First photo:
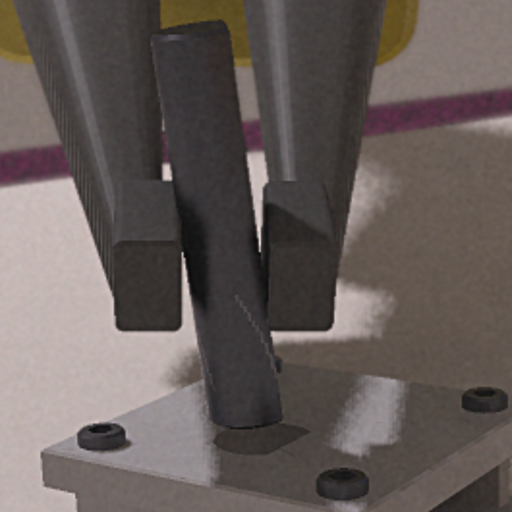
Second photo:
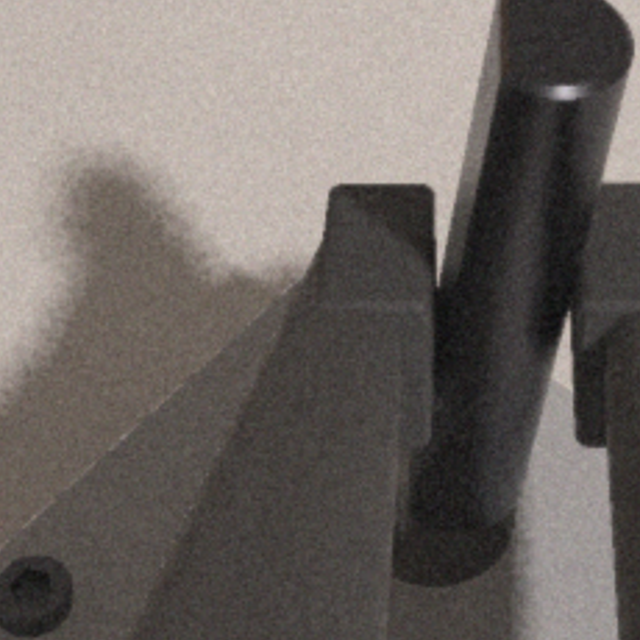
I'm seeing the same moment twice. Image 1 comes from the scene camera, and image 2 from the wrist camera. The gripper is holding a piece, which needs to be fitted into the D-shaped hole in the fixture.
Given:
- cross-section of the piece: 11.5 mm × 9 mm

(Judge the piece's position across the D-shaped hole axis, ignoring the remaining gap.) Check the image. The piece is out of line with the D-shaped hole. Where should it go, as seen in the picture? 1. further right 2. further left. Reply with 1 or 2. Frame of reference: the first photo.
1
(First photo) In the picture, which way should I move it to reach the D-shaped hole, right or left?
right
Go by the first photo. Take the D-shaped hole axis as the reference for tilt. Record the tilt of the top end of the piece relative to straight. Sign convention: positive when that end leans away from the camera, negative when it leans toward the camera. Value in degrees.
-2°
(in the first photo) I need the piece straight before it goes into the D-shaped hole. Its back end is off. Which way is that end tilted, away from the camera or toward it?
Toward the camera.
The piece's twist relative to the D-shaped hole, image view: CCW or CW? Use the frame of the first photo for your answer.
CCW
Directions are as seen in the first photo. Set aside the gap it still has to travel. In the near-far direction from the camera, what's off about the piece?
It's too near the camera.
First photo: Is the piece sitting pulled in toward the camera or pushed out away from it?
Pulled in toward the camera, 1 mm.
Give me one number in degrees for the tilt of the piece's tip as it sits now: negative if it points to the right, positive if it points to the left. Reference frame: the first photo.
-5°
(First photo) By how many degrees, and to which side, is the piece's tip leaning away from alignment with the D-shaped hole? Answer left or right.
5 degrees, right
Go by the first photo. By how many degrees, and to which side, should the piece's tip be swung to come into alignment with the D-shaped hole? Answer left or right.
5 degrees, left
